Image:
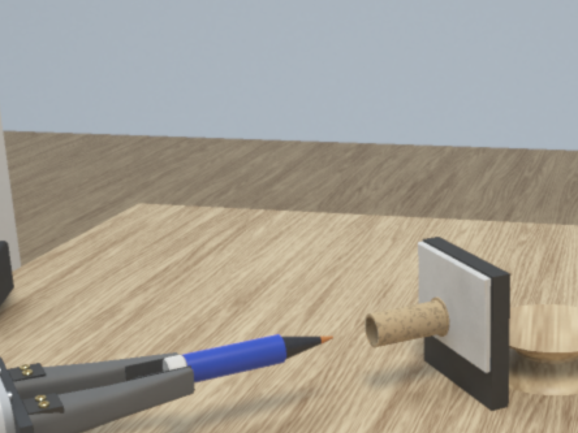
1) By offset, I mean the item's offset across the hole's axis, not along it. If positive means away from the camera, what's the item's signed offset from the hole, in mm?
+5 mm
